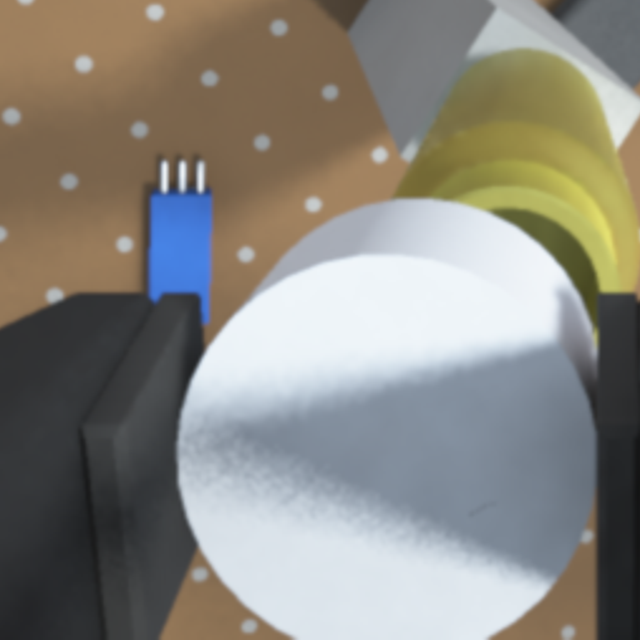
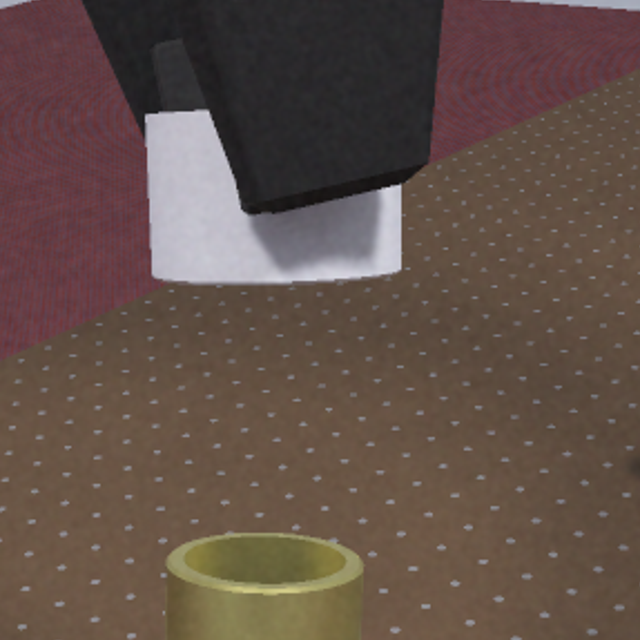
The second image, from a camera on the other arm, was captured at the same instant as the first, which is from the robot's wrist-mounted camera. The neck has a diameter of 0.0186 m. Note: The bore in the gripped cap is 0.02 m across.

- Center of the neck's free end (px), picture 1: (506, 301)
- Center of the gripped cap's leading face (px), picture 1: (419, 373)
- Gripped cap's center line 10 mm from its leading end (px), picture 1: (398, 431)
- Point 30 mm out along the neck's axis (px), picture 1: (493, 422)
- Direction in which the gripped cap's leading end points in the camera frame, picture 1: [0.00, -0.11, 0.99]
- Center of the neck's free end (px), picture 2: (264, 558)
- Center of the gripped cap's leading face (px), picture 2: (276, 274)
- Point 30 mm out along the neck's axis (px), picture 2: (272, 231)
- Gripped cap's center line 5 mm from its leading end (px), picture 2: (275, 218)
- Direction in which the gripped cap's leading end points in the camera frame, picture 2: [0.03, 0.96, 0.28]
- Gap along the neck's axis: 26 mm
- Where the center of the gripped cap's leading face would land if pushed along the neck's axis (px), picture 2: (270, 543)
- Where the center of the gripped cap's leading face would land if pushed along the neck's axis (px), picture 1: (445, 280)
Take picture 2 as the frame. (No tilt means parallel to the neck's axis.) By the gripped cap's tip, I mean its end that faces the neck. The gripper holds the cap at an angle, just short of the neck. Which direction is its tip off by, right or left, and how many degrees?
Right, 3 degrees
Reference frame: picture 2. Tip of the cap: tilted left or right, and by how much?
Right by 3°
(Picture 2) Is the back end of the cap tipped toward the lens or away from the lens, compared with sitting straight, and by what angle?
Away from the lens, 2°
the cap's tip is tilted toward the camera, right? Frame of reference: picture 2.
yes
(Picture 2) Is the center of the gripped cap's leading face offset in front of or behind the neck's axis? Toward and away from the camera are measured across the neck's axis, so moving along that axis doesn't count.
Behind
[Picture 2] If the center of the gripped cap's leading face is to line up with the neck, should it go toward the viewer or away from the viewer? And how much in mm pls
5 mm toward
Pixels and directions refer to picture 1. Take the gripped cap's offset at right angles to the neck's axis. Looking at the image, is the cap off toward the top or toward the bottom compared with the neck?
It's off toward the top of the image.
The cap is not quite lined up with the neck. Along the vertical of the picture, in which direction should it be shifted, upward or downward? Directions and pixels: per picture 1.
Downward
